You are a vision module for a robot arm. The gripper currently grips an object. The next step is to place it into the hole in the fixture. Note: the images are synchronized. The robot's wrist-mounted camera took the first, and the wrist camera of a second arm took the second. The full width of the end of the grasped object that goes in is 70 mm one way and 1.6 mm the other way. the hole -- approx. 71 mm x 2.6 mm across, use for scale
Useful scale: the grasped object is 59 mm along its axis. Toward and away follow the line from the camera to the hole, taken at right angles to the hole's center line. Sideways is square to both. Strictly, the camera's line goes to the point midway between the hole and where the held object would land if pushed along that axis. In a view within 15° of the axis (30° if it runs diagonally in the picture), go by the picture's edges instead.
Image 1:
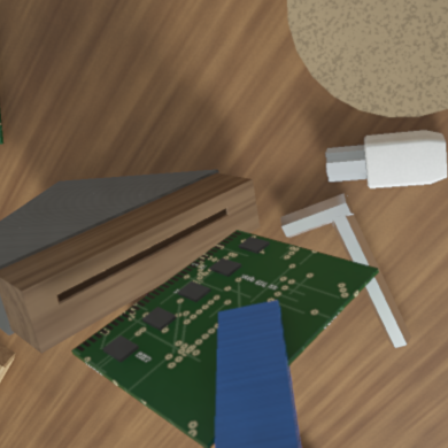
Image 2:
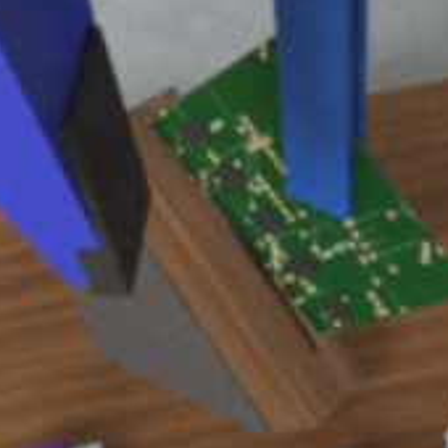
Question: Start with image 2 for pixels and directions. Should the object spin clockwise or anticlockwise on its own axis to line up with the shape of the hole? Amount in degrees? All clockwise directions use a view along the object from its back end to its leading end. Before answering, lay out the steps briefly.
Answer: Across its leading end, its midline runs from (151, 124) to (317, 328)
Matched to the hole, that would run from (162, 116) to (308, 337)
So it's rolled about 7° anticlockwise
=> Clockwise, 7°
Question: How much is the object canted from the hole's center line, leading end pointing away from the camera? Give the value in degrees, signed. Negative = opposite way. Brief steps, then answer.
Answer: Leading end at (237, 229)
50 mm back along its center line: (353, 178)
If it were straight, that would be at (353, 178)
The difference has a component of 0.0 px nearer to the camera
At about 3.5 px/mm, that's 0.0 / 3.5 = 0.0 mm
Its back end leans asin(0.0 / 50) = 0° that way
=> 0
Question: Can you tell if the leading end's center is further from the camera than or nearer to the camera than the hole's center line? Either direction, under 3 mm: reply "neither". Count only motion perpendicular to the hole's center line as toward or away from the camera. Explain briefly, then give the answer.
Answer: Image 2: leading end at (237, 229), hole at (246, 241)
Image 1: leading end at (164, 284), hole at (153, 249)
Let g be the gap along the axis, d the offset away from image 2's camera, and s the offset downward in image 2
s ≈ -3.8 mm
In image 2 it looks -1.1 mm out along the axis: 0.55 g + 0.83 d + 0.01 s = -1.1
In image 1 it looks 7.3 mm out along the axis: 0.63 g - 0.37 d + 0.68 s = 7.3
Solving: g = 10.8 mm, d = -8.4 mm
=> Nearer
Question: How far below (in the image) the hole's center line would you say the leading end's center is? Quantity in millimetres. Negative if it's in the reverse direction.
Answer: -3.8
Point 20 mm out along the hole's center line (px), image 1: (191, 263)
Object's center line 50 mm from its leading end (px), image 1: (280, 334)
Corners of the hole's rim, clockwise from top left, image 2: (169, 132), (176, 127), (320, 345), (314, 351)
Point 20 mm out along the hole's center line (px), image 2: (287, 224)
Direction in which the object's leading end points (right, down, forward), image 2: [-0.62, 0.23, 0.75]
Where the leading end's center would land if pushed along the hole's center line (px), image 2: (215, 238)
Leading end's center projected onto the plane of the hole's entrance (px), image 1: (144, 276)
